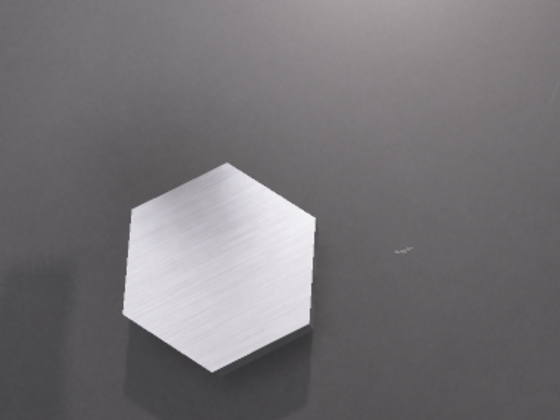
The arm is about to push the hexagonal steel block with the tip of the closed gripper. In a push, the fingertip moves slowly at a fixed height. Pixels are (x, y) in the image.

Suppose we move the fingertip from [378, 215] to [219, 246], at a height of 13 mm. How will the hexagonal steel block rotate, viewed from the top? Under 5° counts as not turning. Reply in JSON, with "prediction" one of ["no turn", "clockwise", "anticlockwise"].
{"prediction": "anticlockwise"}

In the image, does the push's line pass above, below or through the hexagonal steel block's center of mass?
Above it
